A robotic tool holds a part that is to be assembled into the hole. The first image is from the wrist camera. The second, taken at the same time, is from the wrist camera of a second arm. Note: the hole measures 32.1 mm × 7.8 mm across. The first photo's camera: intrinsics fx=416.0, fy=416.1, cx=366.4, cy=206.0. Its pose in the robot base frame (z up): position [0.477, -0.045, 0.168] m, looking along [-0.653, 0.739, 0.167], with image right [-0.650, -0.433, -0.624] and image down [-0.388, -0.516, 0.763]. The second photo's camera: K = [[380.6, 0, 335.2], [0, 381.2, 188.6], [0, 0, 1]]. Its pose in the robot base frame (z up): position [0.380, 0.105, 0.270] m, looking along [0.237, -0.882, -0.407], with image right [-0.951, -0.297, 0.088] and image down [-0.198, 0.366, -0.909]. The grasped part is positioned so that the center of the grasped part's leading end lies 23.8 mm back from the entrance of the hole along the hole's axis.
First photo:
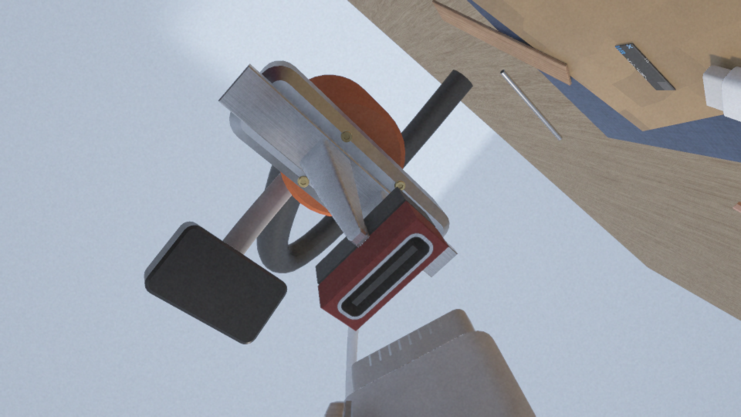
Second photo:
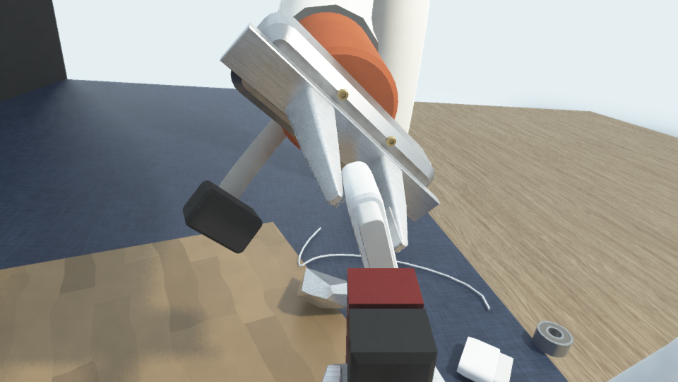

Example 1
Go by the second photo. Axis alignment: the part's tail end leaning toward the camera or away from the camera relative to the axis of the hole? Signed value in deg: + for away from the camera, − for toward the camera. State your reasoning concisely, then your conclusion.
Leading end at (381, 262)
30 mm back along its center line: (364, 209)
If it were straight, that would be at (372, 211)
The difference has a component of 2.8 px toward the camera
At about 2.31 px/mm, that's 2.8 / 2.31 = 1.2 mm
Its tail end leans asin(1.2 / 30) = 2° that way, so its leading end points away from the camera
Answer: -2

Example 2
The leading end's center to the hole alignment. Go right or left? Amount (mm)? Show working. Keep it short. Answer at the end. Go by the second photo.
Leading end at (381, 262), hole at (376, 329)
Gap along the axis ≈ 23.8 mm
Pushed straight in, it lands at (391, 324)
Its miss has a component of 15.4 px right
Scale that way ≈ 4.05 px/mm
Offset = 15.4 / 4.05 = 3.8 mm
Answer: left, 3.8 mm

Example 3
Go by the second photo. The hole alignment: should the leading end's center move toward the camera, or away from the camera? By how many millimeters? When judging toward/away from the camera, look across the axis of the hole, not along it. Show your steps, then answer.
The second photo: leading end at (381, 262), hole at (376, 329)
The first photo: leading end at (410, 346), hole at (384, 278)
Let g be the gap along the axis, d the offset away from the second photo's camera, and s the offset to the right in the second photo
s ≈ 3.8 mm
In the second photo it looks 18.6 mm out along the axis: 0.75 g - 0.67 d + 0.02 s = 18.6
In the first photo it looks 0.0 mm across the axis (right is positive): 0.95 d + 0.3 s = 0.0
Solving: g = 23.6 mm, d = -1.2 mm
Answer: away, 1.2 mm

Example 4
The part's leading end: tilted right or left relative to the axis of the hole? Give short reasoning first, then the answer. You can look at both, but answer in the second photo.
Leading end at (381, 262)
30 mm back along its center line: (364, 209)
If it were straight, that would be at (372, 211)
The difference has a component of 7.2 px left
At about 2.7 px/mm, that's 7.2 / 2.7 = 2.7 mm
Its tail end leans asin(2.7 / 30) = 5° that way, so its leading end points right
Answer: right

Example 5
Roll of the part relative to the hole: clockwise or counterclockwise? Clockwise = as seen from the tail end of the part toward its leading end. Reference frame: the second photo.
clockwise

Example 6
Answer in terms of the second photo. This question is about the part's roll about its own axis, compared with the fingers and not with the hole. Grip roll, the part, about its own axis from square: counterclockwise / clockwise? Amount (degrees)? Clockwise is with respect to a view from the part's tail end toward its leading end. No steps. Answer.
counterclockwise, 30°
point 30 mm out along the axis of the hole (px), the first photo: (412, 353)
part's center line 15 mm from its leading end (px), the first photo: (423, 394)
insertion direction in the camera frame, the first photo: [-0.18, -0.42, 0.89]
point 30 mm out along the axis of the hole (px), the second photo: (367, 254)
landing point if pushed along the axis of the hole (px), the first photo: (388, 288)

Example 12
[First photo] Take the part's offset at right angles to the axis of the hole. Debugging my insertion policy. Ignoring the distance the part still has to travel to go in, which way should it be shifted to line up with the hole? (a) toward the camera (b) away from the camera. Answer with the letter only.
a

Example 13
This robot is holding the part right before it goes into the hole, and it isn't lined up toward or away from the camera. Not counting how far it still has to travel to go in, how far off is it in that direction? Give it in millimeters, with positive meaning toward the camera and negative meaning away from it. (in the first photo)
-4.0 mm
